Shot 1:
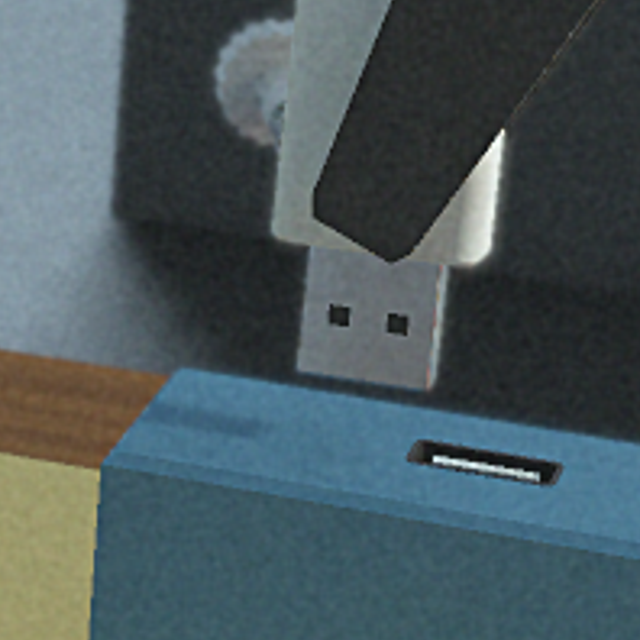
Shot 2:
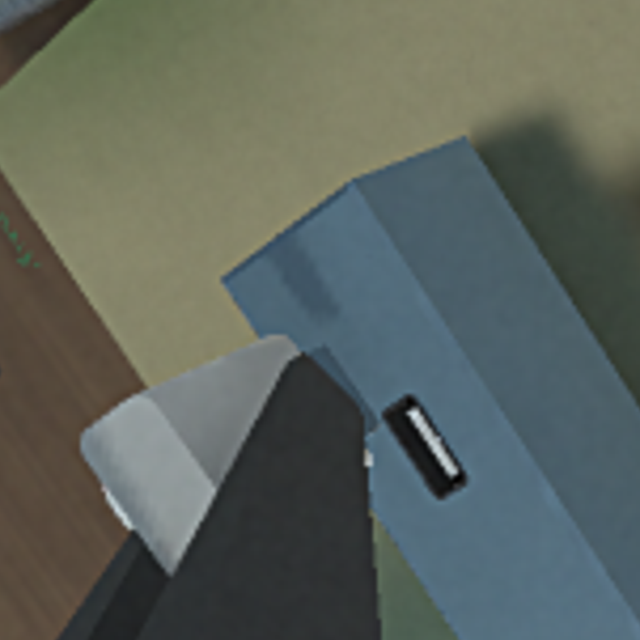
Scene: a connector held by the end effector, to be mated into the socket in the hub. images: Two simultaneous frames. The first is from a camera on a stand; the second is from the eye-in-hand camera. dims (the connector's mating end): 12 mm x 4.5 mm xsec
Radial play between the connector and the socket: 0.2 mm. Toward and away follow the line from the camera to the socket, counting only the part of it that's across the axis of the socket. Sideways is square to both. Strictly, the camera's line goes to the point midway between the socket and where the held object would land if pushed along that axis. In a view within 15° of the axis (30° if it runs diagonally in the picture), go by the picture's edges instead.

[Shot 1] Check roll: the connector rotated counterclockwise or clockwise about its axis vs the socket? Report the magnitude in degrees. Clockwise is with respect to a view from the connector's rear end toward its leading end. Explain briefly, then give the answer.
Across its leading end, its midline runs from [299, 368] to [431, 388]
Matched to the socket, that would run from [300, 367] to [431, 388]
So it's rolled about 2° counterclockwise
Answer: counterclockwise, 2°

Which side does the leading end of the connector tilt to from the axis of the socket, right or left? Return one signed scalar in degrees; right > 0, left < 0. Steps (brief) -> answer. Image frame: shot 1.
Leading end at [365, 378]
10 mm back along its center line: [377, 268]
If it were straight, that would be at [374, 273]
The difference has a component of 2.1 px right
At about 11.27 px/mm, that's 2.1 / 11.27 = 0.2 mm
Its rear end leans asin(0.2 / 10) = 1° that way, so its leading end points left
Answer: -1

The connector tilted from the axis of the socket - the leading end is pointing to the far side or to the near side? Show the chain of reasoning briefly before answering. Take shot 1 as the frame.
If it were straight, the connector would be seen about 69° from end-on
It's seen about 79° from end-on
Its rear end leans 79 - 69 = 10° to the far side, so its leading end points to the near side
Answer: near side

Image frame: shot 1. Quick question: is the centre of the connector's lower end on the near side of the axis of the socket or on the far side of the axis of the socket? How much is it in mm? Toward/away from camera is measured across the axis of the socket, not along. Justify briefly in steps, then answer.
Shot 1: leading end at [365, 378], socket at [484, 462]
Shot 2: leading end at [340, 394], socket at [425, 447]
Let g be the gap along the axis, d the offset away from shot 1's camera, and s the offset to the right in shot 1
s ≈ -11.3 mm
In shot 1 it looks 6.3 mm out along the axis: 0.93 g + 0.37 d + 0.01 s = 6.3
In shot 2 it looks 4.3 mm out along the axis: 0.56 g - 0.82 d - 0.08 s = 4.3
Solving: g = 6.7 mm, d = 0.4 mm
Answer: far side, 0.4 mm

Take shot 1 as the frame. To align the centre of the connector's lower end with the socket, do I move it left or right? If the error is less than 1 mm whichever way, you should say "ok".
right

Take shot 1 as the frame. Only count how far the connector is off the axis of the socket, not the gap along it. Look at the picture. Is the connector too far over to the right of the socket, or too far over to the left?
left
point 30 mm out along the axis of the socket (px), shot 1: [516, 144]
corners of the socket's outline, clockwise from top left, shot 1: [422, 441], [558, 464], [549, 484], [410, 460]
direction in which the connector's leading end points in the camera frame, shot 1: [-0.10, 0.99, 0.10]
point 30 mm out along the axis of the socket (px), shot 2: [299, 539]
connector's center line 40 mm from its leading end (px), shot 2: [182, 484]
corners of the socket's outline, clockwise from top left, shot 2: [383, 414], [411, 396], [466, 480], [438, 497]
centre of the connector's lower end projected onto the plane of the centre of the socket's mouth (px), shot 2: [367, 377]
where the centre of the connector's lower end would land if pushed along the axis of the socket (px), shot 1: [359, 447]

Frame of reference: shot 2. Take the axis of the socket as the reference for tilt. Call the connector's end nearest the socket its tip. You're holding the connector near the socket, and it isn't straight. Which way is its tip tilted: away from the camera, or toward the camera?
away

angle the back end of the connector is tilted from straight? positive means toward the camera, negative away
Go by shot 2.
+9°
